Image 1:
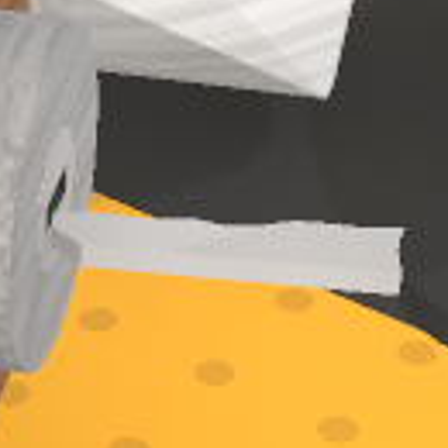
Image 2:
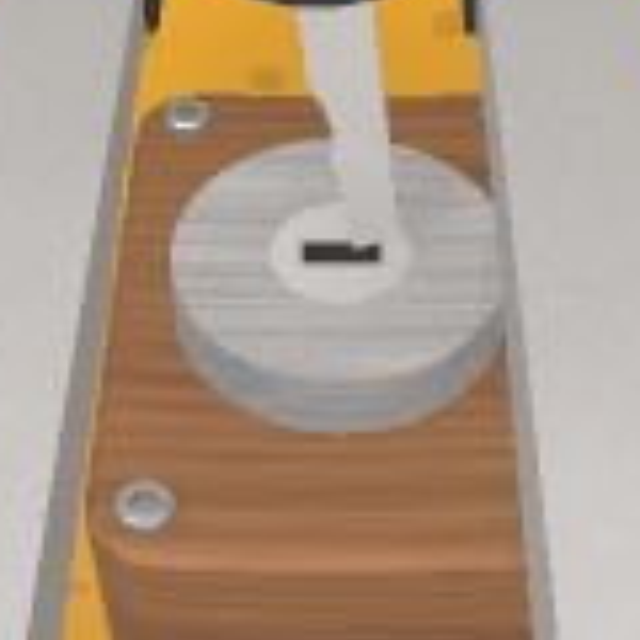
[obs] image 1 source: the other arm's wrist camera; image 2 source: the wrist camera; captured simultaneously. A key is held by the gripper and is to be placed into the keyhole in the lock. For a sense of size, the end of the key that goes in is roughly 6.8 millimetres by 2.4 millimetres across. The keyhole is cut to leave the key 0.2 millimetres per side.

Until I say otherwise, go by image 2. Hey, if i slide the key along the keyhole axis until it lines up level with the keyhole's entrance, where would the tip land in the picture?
(363, 239)

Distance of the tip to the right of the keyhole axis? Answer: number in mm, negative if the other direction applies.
+2

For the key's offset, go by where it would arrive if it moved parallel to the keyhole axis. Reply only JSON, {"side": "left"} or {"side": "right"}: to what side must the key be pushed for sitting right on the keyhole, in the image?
{"side": "left"}

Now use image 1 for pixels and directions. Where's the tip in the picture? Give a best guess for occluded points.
(52, 229)

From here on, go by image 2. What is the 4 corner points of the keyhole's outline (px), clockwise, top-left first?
(301, 241), (380, 241), (380, 263), (300, 263)

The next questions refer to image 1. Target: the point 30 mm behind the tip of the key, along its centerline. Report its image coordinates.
(393, 259)

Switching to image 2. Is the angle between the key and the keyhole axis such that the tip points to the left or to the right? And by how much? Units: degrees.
right, 6°

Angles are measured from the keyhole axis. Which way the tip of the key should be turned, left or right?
It should be turned to the left.

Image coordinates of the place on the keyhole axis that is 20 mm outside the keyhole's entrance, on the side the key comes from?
(340, 101)

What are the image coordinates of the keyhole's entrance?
(340, 252)

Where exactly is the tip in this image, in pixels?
(363, 237)

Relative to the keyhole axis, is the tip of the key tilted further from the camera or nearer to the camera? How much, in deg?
nearer, 1°

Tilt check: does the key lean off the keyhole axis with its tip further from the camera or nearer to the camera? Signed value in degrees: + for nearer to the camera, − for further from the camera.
+1

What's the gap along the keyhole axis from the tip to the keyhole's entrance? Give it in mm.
0 mm

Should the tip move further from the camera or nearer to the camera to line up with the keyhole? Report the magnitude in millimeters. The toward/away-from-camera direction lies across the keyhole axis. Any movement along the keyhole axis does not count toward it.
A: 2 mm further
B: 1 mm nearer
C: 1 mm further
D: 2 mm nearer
D

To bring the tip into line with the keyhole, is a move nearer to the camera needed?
yes

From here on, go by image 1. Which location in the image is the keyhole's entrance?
(55, 199)

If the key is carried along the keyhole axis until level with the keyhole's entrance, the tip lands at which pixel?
(49, 229)

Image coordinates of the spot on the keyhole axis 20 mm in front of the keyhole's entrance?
(278, 230)

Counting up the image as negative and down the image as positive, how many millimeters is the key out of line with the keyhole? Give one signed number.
+3 mm

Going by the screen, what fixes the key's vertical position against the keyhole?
Bring it higher
